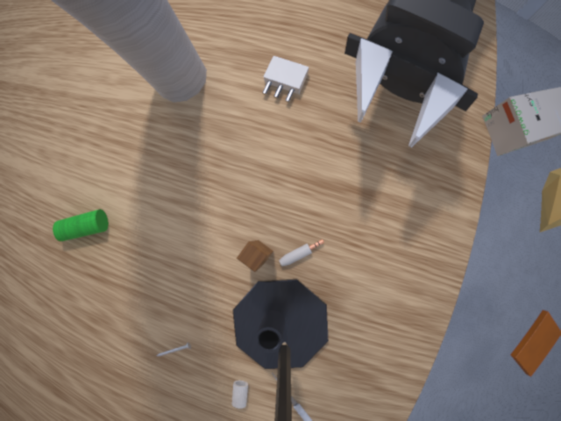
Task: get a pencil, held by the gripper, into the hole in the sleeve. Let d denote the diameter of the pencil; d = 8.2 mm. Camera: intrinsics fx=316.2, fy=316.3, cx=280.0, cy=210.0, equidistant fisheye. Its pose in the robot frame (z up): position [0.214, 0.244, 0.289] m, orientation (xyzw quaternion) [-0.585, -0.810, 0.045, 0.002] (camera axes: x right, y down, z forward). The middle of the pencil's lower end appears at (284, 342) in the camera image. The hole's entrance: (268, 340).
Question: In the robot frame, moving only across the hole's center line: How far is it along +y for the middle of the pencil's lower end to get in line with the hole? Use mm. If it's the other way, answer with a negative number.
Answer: -11.6

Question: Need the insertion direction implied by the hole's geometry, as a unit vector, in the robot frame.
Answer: [0.00, 0.00, -1.00]
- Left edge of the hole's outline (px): (258, 338)
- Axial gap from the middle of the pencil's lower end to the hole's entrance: 1.9 mm

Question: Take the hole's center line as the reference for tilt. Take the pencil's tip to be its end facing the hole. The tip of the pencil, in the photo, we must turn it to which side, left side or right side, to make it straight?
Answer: right

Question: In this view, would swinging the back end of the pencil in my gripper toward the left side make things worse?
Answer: No
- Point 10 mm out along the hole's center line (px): (267, 344)

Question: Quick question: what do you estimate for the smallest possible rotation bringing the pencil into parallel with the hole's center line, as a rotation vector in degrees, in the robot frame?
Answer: [3, -4, 0]
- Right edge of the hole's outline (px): (278, 342)
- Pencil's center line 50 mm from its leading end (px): (284, 375)
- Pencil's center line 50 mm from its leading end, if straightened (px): (281, 369)

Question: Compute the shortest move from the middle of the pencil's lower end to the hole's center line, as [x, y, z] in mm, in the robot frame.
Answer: [3.1, -11.6, 0.0]
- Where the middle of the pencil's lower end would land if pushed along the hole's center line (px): (284, 341)

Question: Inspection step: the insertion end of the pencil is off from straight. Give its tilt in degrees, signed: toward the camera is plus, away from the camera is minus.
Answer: 4°
